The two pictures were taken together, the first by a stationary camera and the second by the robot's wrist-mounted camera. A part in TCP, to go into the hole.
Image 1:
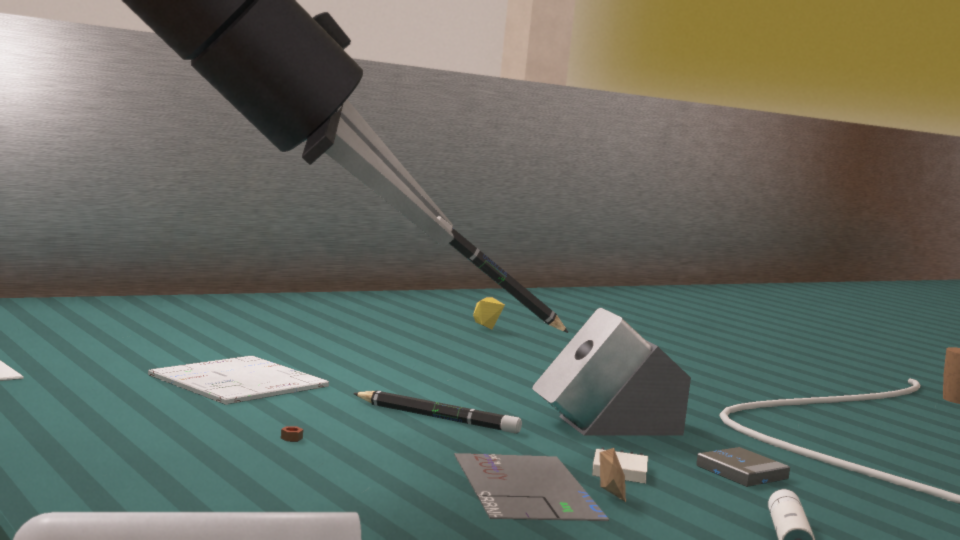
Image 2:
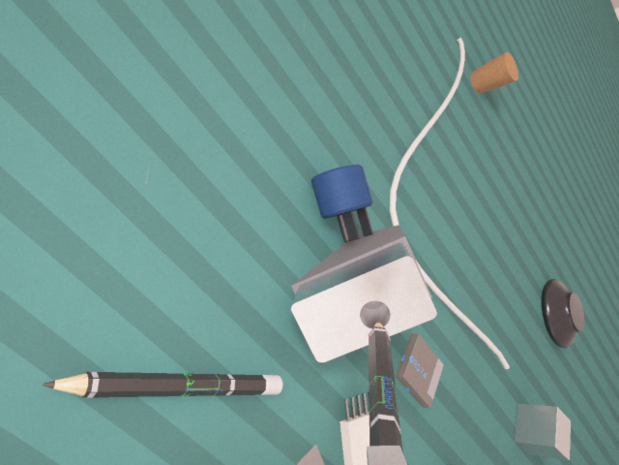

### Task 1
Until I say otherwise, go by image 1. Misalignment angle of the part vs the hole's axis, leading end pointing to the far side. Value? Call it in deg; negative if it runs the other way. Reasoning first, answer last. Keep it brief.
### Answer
Leading end at [567, 332]
50 mm back along its center line: [503, 279]
If it were straight, that would be at [506, 276]
The difference has a component of 0.3 px to the far side
At about 0.66 px/mm, that's 0.3 / 0.66 = 0.5 mm
Its back end leans asin(0.5 / 50) = 1° that way, so its leading end points to the near side
=> -1
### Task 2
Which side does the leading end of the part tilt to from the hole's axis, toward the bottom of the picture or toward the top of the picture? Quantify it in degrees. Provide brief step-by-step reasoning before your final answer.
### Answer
Leading end at [567, 332]
50 mm back along its center line: [503, 279]
If it were straight, that would be at [506, 276]
The difference has a component of 4.2 px toward the bottom of the picture
At about 1.83 px/mm, that's 4.2 / 1.83 = 2.3 mm
Its back end leans asin(2.3 / 50) = 3° that way, so its leading end points toward the top of the picture
=> 3 degrees up
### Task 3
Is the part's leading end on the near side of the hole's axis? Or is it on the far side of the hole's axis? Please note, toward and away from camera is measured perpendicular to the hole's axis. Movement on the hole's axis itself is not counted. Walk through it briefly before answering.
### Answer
Image 1: leading end at [567, 332], hole at [584, 349]
Image 2: leading end at [378, 322], hole at [375, 315]
Let g be the gap along the axis, d the offset away from image 1's camera, and s the offset downward in image 1
s ≈ -1.1 mm
In image 1 it looks 13.3 mm out along the axis: 0.89 g + 0.45 d = 13.3
In image 2 it looks 3.4 mm out along the axis: 0.39 g - 0.91 d + 0.15 s = 3.4
Solving: g = 13.9 mm, d = 2.0 mm
=> Far side
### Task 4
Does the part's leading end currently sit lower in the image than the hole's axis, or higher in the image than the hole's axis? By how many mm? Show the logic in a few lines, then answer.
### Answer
Leading end at [567, 332], hole at [584, 349]
Gap along the axis ≈ 13.9 mm
Pushed straight in, it lands at [584, 347]
Its miss has a component of 2.0 px toward the top of the picture
Scale that way ≈ 1.77 px/mm
Offset = 2.0 / 1.77 = 1.1 mm
=> 1.1 mm higher
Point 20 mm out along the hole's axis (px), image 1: [560, 328]
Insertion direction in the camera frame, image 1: [0.70, 0.63, 0.34]
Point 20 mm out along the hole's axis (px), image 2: [378, 333]
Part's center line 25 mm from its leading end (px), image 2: [379, 349]
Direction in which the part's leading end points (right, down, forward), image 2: [0.12, -0.22, 0.97]
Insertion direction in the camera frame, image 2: [0.08, -0.21, 0.97]
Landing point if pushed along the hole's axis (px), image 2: [376, 310]
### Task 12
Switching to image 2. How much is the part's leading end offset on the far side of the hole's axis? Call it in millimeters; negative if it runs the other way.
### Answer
-2.2
